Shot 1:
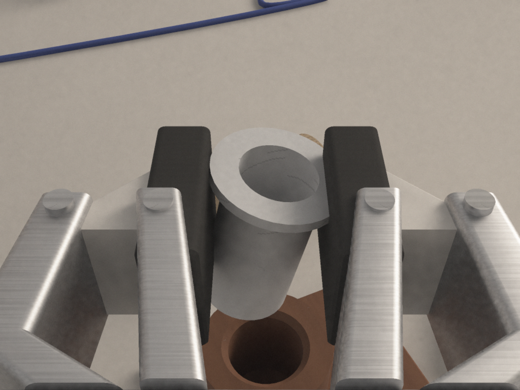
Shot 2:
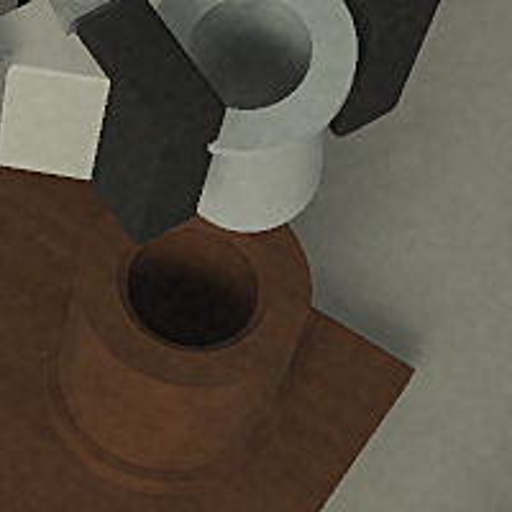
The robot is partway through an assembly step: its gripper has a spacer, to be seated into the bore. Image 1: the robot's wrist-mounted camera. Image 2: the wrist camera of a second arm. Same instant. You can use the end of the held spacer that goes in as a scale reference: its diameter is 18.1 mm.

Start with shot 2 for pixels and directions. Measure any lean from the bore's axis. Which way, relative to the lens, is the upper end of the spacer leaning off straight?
Toward the lens
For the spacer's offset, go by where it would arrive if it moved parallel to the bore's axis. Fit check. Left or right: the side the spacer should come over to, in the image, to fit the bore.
Left
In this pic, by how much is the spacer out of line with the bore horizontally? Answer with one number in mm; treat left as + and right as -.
-2.3 mm
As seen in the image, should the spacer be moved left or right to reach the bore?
Left
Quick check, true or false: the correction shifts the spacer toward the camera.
True
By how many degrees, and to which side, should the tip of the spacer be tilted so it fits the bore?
7° to the left
